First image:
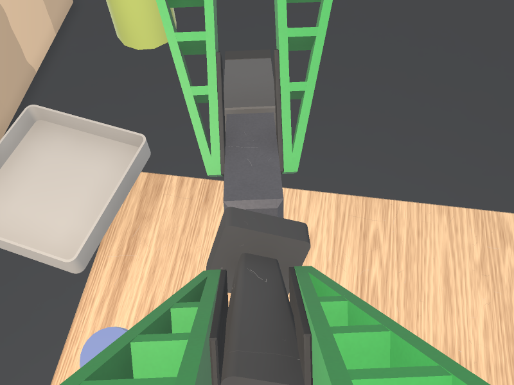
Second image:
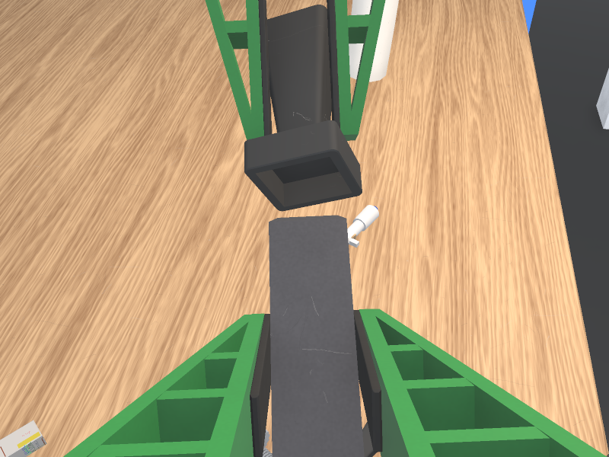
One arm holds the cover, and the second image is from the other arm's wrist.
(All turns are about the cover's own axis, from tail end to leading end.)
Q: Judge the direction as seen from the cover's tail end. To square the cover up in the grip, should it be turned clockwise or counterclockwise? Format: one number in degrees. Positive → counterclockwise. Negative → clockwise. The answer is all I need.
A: 19
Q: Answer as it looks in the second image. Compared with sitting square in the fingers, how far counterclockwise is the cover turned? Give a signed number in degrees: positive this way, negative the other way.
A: 19
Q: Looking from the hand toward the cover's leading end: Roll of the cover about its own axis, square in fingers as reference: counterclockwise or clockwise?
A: Clockwise
